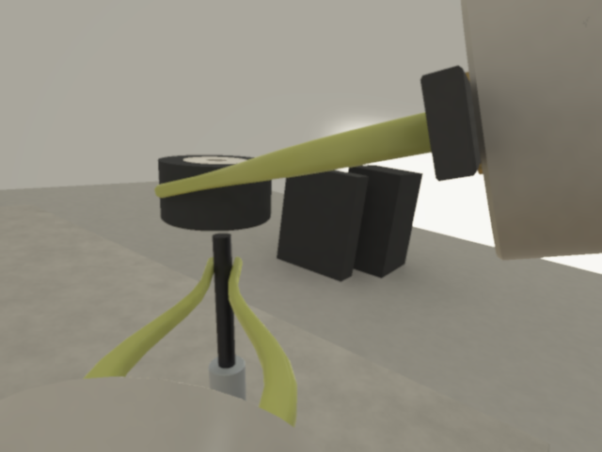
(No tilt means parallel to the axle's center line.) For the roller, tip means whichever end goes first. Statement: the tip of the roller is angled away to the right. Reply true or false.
false
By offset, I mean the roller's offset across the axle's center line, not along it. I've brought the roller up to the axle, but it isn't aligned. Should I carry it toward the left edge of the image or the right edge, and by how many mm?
The right edge, 1 mm
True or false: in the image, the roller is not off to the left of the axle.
False
